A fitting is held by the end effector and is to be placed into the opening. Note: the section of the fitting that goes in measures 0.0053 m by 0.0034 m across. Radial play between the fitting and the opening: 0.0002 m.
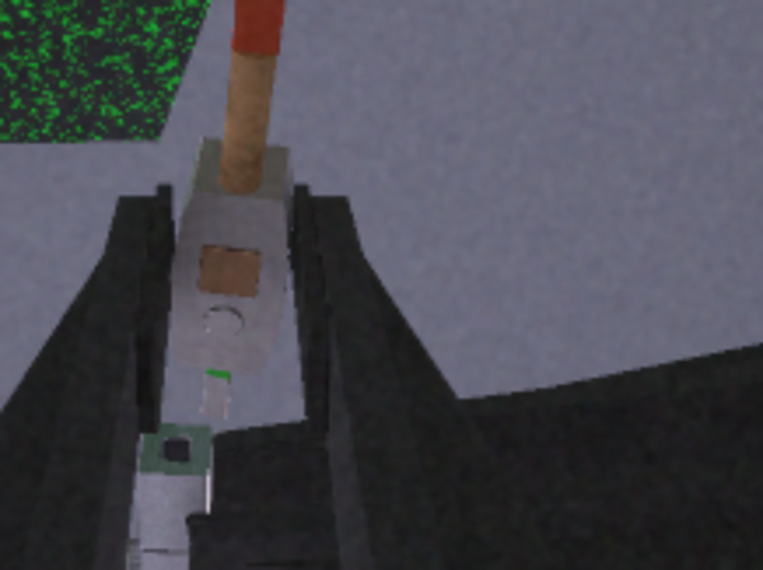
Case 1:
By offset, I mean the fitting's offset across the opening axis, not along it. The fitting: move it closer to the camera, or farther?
Farther

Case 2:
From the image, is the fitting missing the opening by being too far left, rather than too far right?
No

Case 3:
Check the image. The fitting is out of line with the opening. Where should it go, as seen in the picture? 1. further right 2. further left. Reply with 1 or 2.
2

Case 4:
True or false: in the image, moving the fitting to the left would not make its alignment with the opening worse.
True

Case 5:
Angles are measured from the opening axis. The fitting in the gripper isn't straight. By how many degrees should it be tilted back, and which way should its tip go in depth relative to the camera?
12°, tip toward the camera

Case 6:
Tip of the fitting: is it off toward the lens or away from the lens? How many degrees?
Away from the lens, 12°

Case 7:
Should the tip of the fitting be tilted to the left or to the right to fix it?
The tip should be tilted to the right.

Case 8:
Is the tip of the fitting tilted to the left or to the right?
The tip is tilted to the left.
